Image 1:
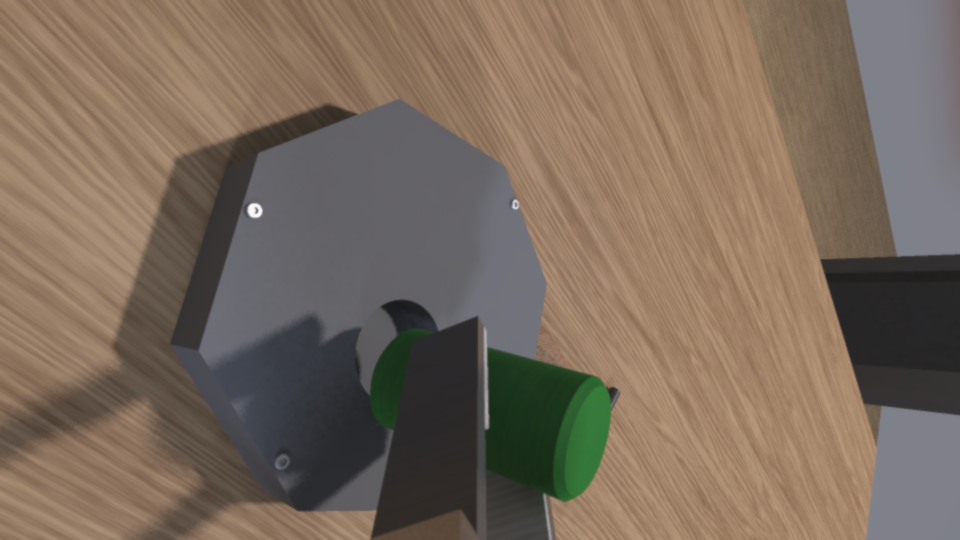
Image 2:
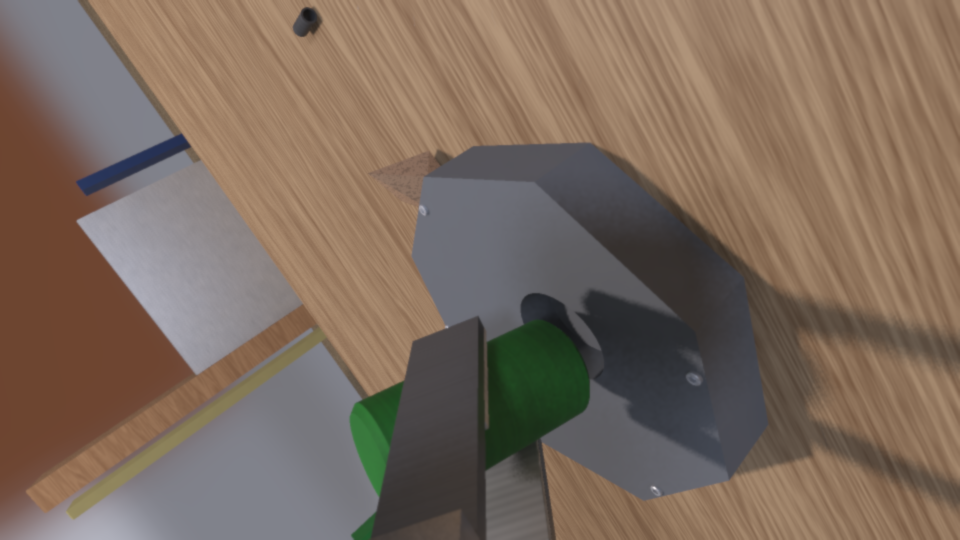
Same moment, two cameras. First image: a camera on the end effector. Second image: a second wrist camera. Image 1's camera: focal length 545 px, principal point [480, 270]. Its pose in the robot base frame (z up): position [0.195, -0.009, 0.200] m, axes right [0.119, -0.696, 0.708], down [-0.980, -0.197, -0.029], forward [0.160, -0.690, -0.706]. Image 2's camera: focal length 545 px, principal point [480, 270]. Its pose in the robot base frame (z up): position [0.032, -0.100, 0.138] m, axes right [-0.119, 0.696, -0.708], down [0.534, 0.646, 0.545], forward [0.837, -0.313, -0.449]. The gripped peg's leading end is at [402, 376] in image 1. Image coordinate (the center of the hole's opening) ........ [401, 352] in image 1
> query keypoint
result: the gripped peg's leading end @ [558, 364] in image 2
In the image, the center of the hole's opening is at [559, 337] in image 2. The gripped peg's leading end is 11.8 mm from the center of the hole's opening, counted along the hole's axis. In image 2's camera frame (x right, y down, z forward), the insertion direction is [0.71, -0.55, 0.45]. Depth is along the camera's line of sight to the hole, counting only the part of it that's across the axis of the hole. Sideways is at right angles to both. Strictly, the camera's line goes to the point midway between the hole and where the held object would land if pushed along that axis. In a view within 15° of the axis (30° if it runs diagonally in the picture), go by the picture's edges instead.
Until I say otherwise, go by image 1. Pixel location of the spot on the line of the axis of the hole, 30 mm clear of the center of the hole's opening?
[461, 360]
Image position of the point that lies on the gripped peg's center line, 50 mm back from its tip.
[543, 424]
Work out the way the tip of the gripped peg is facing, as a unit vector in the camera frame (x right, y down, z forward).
[-0.82, -0.14, 0.55]
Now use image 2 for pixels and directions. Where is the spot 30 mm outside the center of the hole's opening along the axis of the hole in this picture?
[498, 394]
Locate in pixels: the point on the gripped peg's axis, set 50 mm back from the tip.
[417, 439]
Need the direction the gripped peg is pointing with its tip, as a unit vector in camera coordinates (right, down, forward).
[0.82, -0.32, 0.48]
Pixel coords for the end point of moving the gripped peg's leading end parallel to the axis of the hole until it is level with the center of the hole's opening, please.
[581, 342]
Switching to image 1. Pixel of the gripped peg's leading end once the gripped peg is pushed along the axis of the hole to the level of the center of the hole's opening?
[380, 372]
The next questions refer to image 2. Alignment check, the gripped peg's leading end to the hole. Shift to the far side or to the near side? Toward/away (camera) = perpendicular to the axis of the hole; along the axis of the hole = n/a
Far side
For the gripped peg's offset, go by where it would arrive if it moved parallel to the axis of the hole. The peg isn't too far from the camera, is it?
No, it isn't.
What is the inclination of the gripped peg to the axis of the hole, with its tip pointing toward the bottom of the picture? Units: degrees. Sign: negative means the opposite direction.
+13
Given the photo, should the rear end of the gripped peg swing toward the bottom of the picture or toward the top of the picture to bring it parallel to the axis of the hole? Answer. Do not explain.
Down
